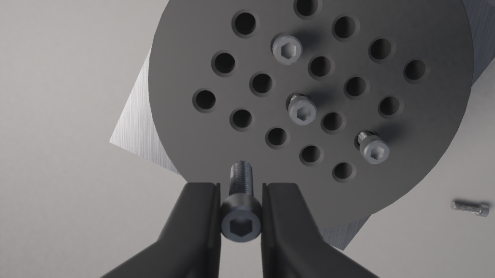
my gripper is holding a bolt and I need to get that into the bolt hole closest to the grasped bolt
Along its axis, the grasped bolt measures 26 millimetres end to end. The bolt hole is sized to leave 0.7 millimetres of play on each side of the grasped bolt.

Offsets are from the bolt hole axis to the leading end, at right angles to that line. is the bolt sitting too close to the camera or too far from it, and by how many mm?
too far from the camera, 1.0 mm
